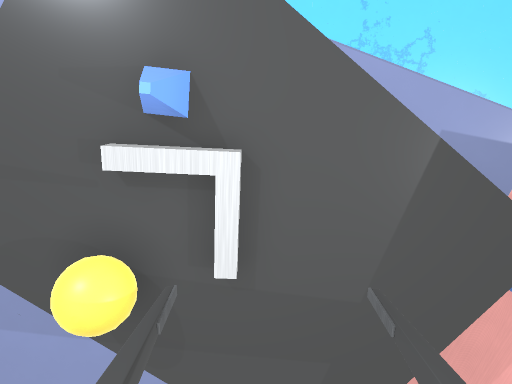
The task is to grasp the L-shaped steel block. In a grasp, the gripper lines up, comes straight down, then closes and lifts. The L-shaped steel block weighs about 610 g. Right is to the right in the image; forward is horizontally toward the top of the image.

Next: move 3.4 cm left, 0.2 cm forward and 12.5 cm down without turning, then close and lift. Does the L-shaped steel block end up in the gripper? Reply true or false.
true
